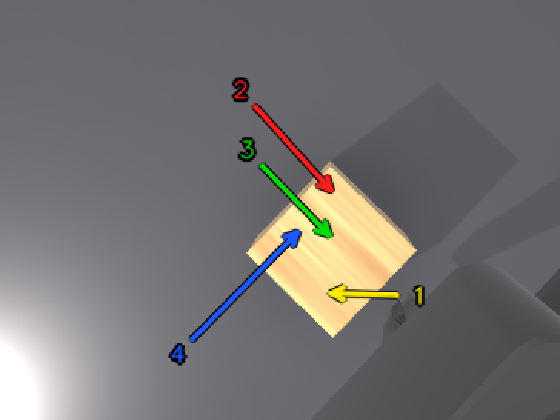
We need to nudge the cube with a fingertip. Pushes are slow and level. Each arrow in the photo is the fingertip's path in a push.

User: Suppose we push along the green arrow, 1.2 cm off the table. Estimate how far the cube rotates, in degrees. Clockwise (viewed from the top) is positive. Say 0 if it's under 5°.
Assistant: 0
